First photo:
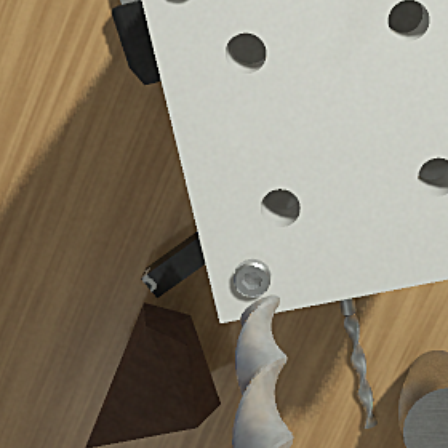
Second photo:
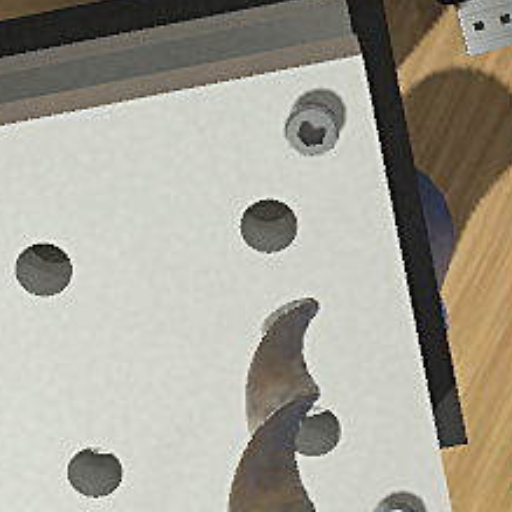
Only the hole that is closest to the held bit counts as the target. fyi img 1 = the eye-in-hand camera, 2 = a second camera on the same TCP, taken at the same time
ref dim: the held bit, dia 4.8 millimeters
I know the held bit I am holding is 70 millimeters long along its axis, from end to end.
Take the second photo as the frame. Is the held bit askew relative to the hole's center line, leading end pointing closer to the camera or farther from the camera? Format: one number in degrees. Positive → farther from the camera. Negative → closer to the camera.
0
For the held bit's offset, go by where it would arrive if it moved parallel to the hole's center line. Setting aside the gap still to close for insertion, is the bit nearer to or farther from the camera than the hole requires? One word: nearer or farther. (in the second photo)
nearer
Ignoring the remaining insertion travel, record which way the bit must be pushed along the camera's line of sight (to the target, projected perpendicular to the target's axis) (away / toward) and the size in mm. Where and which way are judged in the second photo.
Away, 2.8 mm
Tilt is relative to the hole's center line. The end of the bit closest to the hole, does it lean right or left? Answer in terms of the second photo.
It leans right.
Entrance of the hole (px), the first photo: (280, 208)
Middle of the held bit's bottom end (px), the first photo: (260, 310)
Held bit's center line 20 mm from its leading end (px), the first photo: (262, 427)
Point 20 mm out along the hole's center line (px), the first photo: (272, 274)
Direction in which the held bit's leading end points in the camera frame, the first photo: [-0.08, -0.19, 0.98]
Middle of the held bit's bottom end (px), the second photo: (290, 318)
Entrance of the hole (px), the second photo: (268, 226)
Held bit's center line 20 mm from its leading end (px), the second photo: (273, 493)
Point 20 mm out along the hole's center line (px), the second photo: (272, 340)
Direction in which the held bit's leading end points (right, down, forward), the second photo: [0.07, -0.18, 0.98]
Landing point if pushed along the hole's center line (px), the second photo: (282, 195)
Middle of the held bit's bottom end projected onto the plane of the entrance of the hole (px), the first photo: (271, 229)
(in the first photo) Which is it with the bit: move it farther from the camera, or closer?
Move it closer to the camera, 3.0 mm.
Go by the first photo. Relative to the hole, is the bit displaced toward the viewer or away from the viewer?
Away from the viewer
